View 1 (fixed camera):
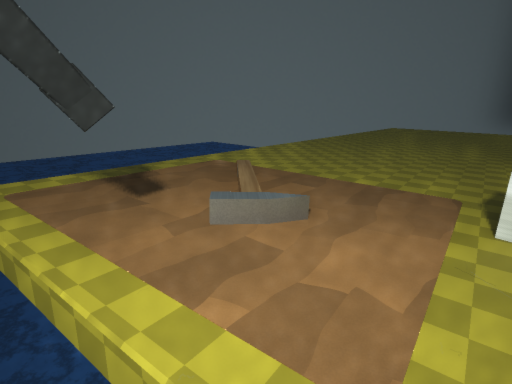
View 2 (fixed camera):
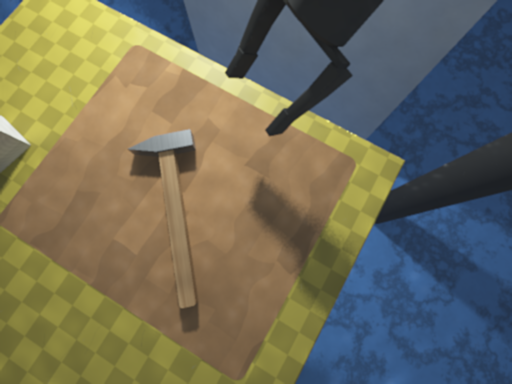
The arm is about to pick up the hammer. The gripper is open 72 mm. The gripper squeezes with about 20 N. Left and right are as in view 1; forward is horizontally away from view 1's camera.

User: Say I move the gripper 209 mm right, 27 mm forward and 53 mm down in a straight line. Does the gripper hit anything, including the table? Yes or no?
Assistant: No
